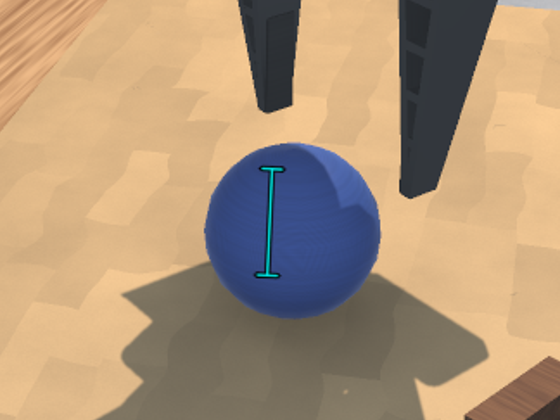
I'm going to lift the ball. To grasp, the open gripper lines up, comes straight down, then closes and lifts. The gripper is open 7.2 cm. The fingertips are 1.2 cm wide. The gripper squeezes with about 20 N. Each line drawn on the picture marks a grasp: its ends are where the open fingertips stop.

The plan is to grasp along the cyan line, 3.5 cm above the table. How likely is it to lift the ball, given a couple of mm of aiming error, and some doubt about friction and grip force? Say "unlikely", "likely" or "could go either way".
likely
